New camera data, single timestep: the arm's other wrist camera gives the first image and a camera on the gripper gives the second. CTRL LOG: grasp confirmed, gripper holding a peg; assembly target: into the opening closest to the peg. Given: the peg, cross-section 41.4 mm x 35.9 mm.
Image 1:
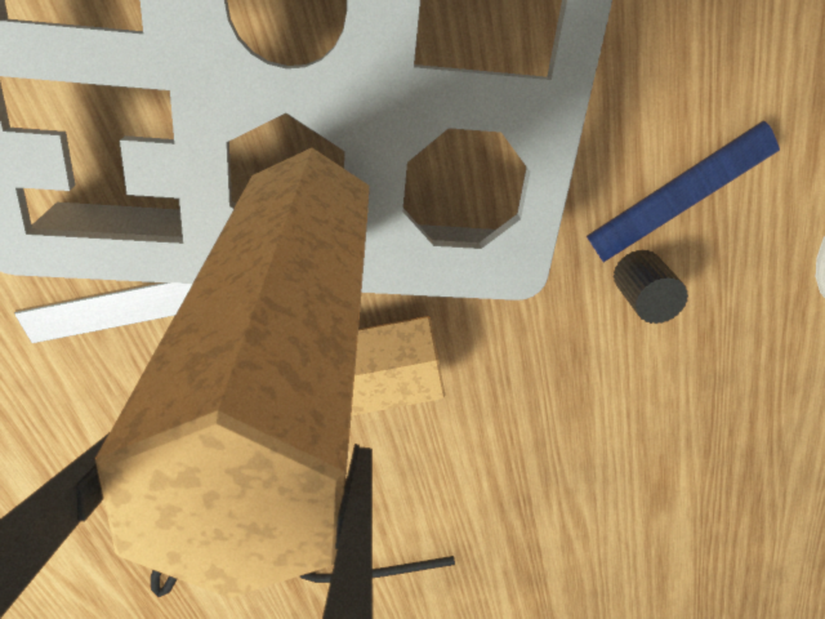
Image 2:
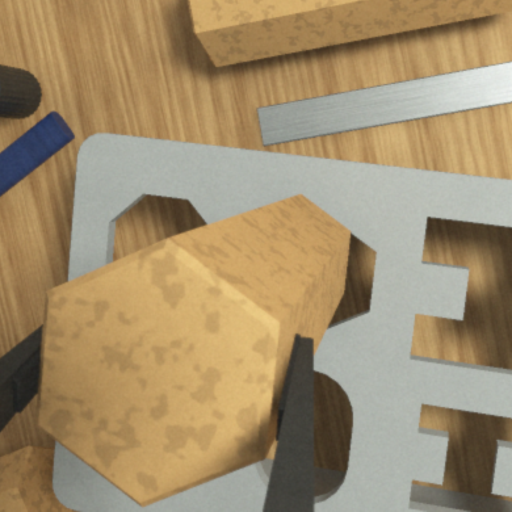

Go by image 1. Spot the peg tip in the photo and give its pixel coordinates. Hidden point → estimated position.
[311, 210]

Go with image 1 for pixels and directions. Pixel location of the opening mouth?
[286, 179]

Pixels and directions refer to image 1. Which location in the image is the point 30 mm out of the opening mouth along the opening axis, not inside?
[276, 215]

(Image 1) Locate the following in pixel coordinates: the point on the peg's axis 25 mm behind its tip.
[301, 244]

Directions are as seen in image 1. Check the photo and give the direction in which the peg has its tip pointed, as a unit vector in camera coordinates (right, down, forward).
[-0.03, -0.52, 0.85]

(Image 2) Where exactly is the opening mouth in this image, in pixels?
[321, 275]

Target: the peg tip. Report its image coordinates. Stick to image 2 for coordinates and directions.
[294, 254]

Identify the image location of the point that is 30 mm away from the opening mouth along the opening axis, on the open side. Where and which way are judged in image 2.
[303, 293]

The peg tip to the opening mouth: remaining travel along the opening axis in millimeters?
7.1 mm

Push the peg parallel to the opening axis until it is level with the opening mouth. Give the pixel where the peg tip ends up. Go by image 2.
[299, 251]

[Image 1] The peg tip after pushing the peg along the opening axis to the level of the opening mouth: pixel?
[312, 202]

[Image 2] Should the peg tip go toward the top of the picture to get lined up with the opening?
No

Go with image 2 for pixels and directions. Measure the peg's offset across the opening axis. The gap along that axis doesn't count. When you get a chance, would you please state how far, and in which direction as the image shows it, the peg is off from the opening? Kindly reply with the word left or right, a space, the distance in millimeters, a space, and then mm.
left 7.6 mm

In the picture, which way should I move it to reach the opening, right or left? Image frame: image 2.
right

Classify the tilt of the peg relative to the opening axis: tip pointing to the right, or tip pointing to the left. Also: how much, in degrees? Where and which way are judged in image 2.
Left, 3°

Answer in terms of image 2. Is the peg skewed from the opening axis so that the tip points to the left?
Yes

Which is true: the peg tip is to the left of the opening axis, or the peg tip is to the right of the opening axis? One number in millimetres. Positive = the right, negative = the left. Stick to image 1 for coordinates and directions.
9.6
